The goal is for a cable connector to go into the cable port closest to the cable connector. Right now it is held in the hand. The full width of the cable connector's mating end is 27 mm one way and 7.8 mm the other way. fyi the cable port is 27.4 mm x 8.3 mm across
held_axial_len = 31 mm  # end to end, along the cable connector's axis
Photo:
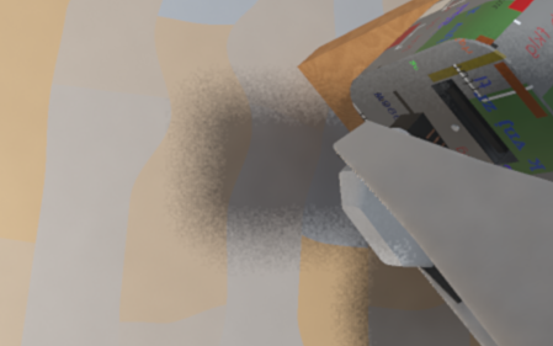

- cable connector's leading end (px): (441,152)
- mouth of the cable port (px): (474,122)
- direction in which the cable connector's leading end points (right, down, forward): [0.70, -0.62, 0.35]
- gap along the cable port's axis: 12.2 mm
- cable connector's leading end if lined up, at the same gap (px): (447,151)
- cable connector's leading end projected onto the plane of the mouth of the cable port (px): (467,124)
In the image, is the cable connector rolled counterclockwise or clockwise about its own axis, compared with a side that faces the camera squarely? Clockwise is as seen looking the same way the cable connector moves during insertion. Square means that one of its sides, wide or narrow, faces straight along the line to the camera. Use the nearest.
clockwise
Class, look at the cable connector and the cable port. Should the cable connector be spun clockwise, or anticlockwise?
anticlockwise
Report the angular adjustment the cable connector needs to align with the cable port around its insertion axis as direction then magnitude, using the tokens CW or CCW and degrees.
CCW 9
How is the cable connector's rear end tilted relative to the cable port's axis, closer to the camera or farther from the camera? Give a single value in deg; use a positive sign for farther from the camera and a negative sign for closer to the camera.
1
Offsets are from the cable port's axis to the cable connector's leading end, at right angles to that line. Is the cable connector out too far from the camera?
Yes
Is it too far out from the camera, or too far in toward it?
Too far out from the camera, 2.2 mm.
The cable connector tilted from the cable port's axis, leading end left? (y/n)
yes
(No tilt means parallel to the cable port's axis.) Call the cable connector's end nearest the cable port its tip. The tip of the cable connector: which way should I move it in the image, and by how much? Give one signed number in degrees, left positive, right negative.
-2°
